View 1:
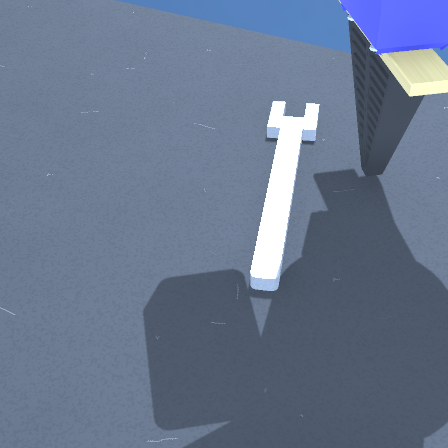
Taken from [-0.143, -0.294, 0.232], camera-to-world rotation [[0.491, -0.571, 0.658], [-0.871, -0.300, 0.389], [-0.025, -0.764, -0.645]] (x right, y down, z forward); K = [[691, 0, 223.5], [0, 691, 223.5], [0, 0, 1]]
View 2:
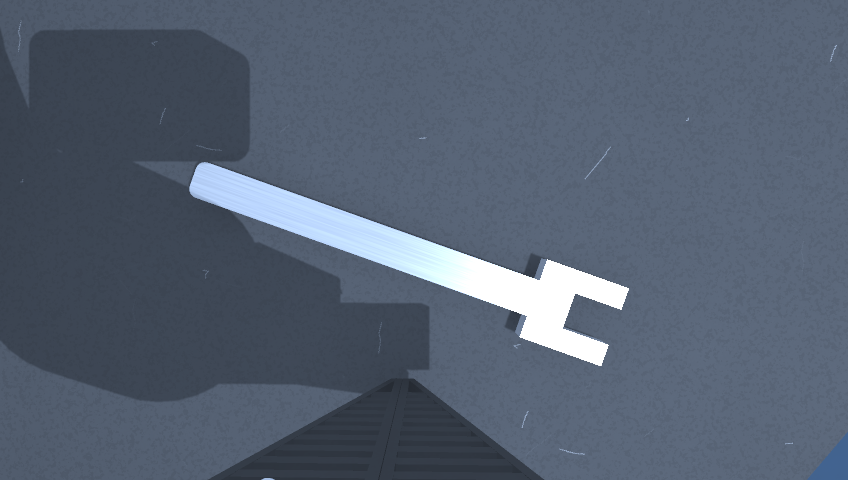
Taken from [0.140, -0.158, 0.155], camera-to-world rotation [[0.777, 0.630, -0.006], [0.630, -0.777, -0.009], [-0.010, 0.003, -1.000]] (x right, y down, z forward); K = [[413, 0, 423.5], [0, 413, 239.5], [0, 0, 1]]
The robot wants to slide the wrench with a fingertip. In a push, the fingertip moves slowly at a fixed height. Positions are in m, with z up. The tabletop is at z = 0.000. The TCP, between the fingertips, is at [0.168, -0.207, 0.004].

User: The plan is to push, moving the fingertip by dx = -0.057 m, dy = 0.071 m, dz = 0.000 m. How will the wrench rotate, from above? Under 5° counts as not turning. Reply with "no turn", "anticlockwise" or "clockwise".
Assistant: clockwise

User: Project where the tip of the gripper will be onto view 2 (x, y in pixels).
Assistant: [402, 141]

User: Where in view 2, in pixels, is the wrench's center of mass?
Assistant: [422, 258]

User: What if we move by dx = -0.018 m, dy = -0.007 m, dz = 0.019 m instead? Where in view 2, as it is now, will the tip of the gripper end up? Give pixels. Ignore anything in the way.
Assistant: [341, 395]

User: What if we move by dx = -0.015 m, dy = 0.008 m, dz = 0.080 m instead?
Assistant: [336, 472]
